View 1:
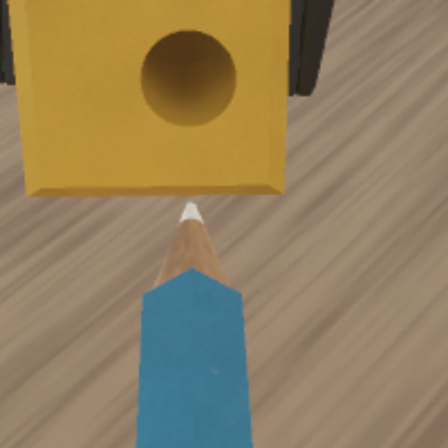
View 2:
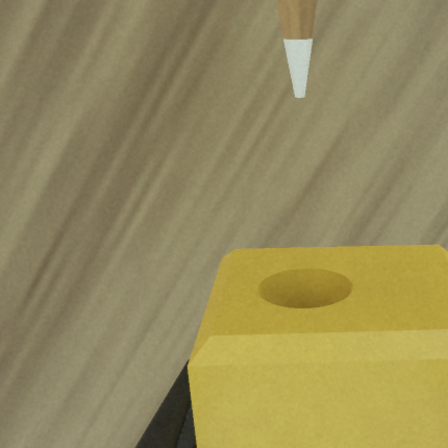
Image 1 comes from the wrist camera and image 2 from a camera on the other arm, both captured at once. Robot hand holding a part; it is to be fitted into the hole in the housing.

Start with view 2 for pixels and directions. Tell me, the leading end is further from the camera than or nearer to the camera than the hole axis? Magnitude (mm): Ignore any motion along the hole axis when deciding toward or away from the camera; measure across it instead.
6.4 mm further
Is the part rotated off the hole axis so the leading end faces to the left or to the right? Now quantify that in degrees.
0°
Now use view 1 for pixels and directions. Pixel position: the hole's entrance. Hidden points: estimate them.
[188, 79]
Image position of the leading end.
[190, 207]
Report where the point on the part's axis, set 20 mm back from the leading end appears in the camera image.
[192, 294]
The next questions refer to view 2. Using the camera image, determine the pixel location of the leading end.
[299, 96]
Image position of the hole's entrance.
[305, 287]
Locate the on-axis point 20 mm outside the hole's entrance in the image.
[300, 116]
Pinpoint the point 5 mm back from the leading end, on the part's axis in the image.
[298, 50]
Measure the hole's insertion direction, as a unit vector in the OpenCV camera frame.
[0.00, 0.91, 0.41]
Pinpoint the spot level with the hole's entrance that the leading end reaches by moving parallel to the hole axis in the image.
[304, 266]
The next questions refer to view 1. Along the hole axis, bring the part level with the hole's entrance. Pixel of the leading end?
[189, 132]
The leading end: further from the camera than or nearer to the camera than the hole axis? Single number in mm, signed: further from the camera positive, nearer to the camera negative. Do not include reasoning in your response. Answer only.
+6.4
